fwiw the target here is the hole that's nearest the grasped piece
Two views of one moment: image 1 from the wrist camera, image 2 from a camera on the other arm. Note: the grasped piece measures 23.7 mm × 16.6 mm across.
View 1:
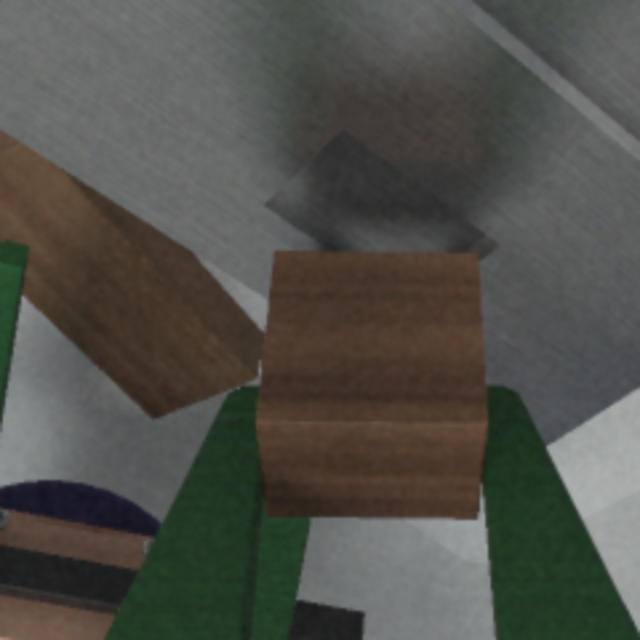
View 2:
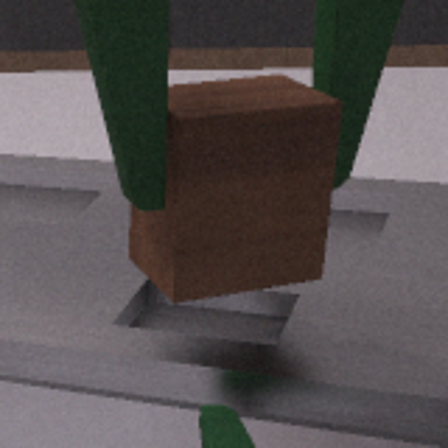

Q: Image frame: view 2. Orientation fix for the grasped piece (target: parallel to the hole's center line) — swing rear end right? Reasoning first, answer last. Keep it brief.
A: Leading end at (223, 270)
20 mm back along its center line: (232, 139)
If it were straight, that would be at (225, 138)
The difference has a component of 6.5 px right
At about 7.22 px/mm, that's 6.5 / 7.22 = 0.9 mm
Its rear end leans asin(0.9 / 20) = 3° that way, so its leading end points left
Answer: No
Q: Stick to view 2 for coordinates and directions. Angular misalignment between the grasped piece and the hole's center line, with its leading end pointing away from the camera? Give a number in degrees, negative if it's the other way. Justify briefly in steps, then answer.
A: Leading end at (223, 270)
20 mm back along its center line: (232, 139)
If it were straight, that would be at (225, 138)
The difference has a component of 0.4 px toward the camera
At about 2.06 px/mm, that's 0.4 / 2.06 = 0.2 mm
Its rear end leans asin(0.2 / 20) = 1° that way, so its leading end points away from the camera
Answer: 1
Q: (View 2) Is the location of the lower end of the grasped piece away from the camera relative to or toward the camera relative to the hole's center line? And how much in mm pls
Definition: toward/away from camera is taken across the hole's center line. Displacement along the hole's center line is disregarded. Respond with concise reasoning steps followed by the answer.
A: View 2: leading end at (223, 270), hole at (207, 309)
View 1: leading end at (376, 301), hole at (374, 232)
Let g be the gap along the axis, d the offset away from view 2's camera, and s the offset to the right in view 2
s ≈ 2.3 mm
In view 2 it looks 5.8 mm out along the axis: 0.9 g + 0.43 d = 5.8
In view 1 it looks 8.2 mm out along the axis: 0.64 g - 0.71 d + 0.29 s = 8.2
Solving: g = 8.0 mm, d = -3.4 mm
Answer: Toward, 3.4 mm
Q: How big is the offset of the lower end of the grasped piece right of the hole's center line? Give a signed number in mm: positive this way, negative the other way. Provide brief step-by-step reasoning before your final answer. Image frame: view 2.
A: Leading end at (223, 270), hole at (207, 309)
Gap along the axis ≈ 8.1 mm
Pushed straight in, it lands at (222, 318)
Its miss has a component of 15.2 px right
Scale that way ≈ 6.52 px/mm
Offset = 15.2 / 6.52 = 2.3 mm
Answer: 2.3
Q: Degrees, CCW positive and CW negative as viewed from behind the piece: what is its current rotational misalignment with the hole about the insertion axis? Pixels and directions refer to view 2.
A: 41°
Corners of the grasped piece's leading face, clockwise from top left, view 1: (274, 249), (478, 251), (470, 349), (282, 347)
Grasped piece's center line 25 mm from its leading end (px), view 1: (372, 465)
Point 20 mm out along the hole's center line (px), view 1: (364, 347)
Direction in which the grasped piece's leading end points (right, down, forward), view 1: [0.02, -0.73, 0.69]
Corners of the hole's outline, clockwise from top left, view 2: (148, 278), (300, 294), (275, 345), (111, 324)
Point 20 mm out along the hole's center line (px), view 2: (208, 186)
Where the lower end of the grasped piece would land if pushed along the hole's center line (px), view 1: (379, 257)
